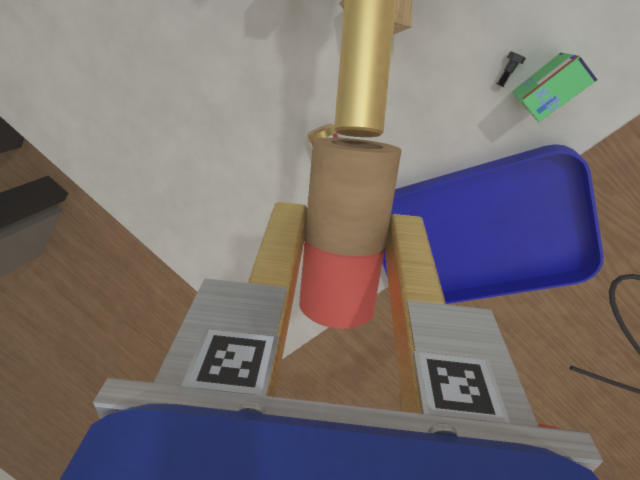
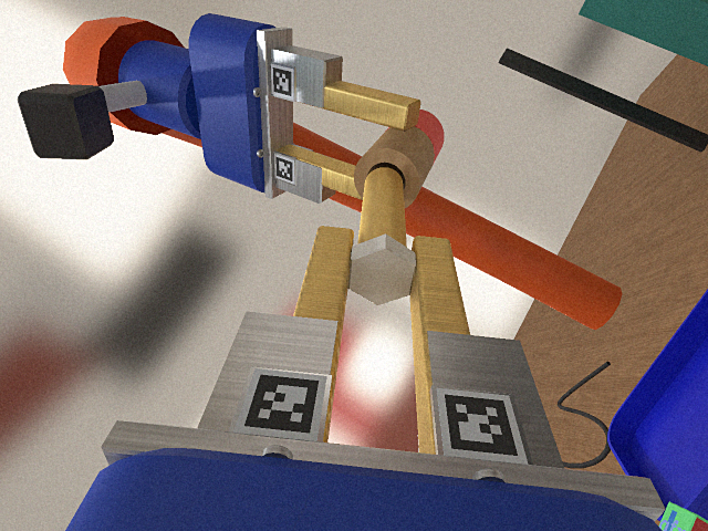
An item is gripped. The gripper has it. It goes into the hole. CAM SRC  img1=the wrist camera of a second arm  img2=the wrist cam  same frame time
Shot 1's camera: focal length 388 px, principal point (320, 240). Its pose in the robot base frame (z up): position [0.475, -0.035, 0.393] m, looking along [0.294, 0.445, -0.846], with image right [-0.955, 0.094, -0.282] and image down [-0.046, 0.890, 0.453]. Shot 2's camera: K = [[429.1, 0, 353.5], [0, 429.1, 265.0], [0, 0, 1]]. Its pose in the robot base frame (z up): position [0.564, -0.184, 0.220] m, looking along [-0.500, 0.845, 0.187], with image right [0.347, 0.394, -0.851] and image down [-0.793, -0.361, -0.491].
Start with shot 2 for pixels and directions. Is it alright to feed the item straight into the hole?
Not yet. Tilt the item's tail end 15° to the left, pivoting on its tip. Then guide it straight in.
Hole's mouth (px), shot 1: (357, 144)
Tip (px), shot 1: (358, 133)
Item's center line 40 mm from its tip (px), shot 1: (369, 9)
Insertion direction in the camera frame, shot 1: [-0.09, 0.92, 0.37]
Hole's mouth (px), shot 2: (385, 181)
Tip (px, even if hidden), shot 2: (383, 184)
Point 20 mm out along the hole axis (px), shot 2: (372, 200)
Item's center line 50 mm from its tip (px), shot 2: (382, 244)
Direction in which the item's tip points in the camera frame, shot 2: [0.07, -0.57, 0.82]
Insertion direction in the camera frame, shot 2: [0.33, -0.54, 0.77]
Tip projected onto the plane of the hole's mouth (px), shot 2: (385, 181)
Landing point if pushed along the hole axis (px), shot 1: (357, 144)
